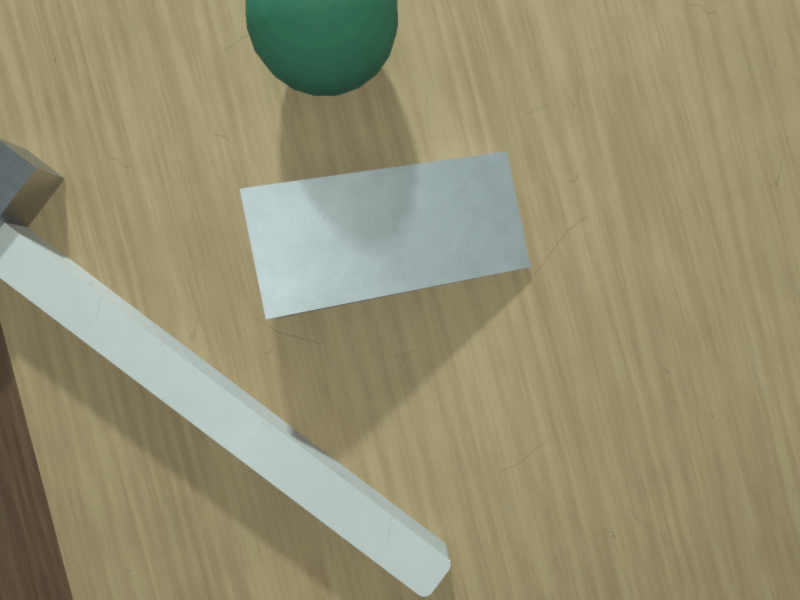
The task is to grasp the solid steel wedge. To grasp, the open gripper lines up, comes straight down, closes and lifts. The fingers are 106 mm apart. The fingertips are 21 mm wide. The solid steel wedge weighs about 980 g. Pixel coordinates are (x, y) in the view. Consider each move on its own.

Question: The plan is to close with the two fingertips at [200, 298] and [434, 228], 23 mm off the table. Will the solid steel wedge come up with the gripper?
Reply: No.

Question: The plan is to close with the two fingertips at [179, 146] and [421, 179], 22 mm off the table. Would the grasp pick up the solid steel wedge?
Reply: No.
